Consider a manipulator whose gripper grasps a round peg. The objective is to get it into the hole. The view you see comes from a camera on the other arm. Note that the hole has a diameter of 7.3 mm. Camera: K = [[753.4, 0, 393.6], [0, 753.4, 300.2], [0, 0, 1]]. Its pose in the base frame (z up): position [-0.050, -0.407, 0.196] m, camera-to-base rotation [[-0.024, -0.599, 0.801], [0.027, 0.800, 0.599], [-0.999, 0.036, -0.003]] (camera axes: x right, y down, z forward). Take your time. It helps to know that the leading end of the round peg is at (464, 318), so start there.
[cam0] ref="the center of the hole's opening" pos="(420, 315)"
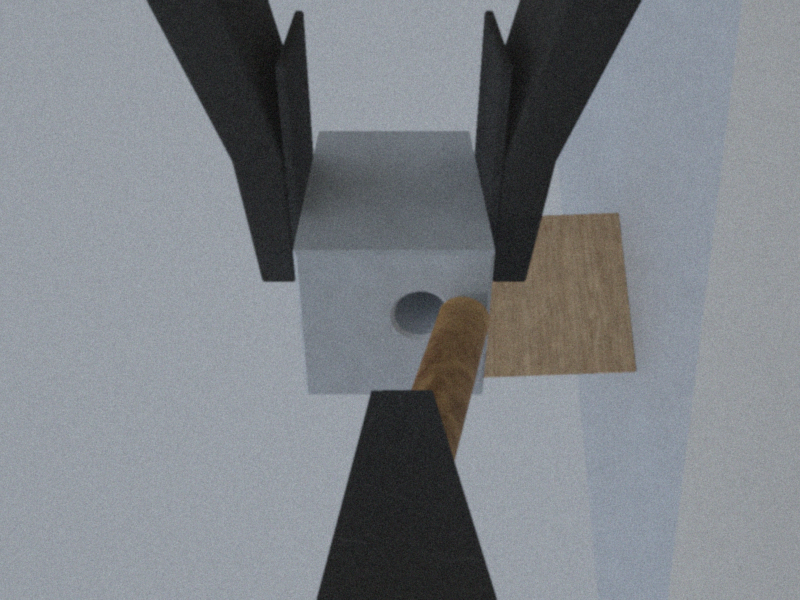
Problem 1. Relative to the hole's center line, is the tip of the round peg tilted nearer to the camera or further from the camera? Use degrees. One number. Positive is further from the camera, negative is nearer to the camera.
4
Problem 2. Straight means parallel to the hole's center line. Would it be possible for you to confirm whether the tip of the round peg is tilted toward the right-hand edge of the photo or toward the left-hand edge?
It is tilted toward the right-hand edge.
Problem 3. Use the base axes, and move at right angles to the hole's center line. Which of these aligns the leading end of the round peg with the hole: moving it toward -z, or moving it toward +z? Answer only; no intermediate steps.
+z
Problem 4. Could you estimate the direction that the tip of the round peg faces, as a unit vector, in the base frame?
[0.96, 0.08, -0.26]
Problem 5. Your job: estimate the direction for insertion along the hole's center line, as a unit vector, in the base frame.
[1.00, 0.04, -0.02]
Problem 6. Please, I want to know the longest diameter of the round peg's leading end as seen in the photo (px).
52
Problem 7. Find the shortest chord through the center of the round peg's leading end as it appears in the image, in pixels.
42
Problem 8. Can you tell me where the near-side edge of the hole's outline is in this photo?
(418, 293)
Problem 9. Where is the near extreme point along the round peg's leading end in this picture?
(462, 296)
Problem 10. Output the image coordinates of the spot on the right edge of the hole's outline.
(447, 313)
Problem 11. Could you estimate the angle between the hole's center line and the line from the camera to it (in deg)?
36
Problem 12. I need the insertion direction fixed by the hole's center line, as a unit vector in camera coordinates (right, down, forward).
[0.00, -0.57, 0.82]
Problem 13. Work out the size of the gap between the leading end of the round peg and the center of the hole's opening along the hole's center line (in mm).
1
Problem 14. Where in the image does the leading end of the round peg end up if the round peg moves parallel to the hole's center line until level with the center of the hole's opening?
(463, 314)
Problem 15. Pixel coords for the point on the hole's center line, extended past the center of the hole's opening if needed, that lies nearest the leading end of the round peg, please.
(421, 320)
